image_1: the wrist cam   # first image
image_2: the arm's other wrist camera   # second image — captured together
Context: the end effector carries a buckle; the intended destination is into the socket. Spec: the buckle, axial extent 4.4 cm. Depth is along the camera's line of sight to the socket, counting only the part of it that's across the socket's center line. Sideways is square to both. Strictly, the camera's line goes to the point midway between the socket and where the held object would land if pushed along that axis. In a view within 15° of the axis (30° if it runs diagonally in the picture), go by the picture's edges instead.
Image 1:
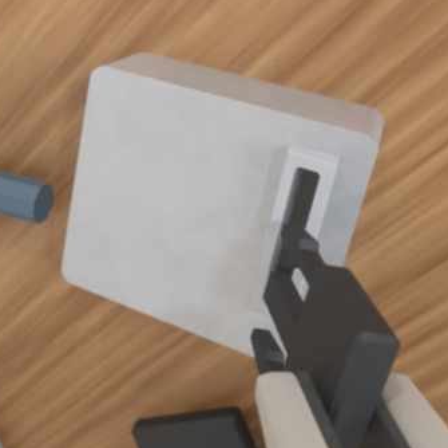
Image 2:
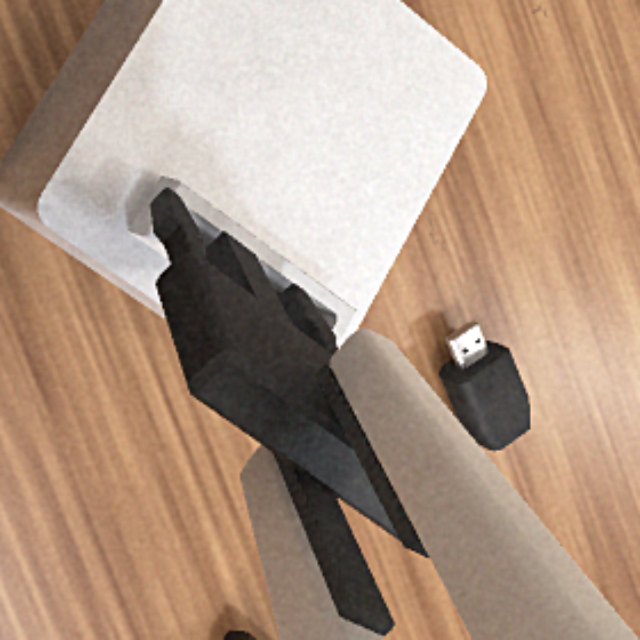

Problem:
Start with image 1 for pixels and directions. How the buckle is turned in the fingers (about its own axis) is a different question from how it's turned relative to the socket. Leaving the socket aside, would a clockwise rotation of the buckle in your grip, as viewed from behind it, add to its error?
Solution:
Yes
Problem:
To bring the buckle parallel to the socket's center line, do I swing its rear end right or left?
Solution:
Left
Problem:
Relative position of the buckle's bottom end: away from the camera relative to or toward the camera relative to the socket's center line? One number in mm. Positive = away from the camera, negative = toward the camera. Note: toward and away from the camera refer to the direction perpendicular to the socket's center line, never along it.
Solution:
9.0
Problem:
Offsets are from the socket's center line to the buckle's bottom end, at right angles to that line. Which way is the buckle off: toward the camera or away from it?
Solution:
Away from the camera, 9.0 mm.
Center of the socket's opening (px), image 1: [289, 240]
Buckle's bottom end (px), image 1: [275, 284]
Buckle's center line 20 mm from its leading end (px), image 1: [302, 341]
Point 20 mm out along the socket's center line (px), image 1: [271, 279]
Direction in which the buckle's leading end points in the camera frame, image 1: [0.00, -0.33, 0.95]
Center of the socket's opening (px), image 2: [255, 275]
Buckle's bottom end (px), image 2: [229, 250]
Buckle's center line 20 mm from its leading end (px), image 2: [267, 329]
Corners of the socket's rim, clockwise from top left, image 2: [183, 203], [340, 316], [324, 344], [166, 232]
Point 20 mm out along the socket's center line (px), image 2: [334, 304]
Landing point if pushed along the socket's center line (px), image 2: [214, 245]
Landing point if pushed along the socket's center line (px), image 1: [279, 275]
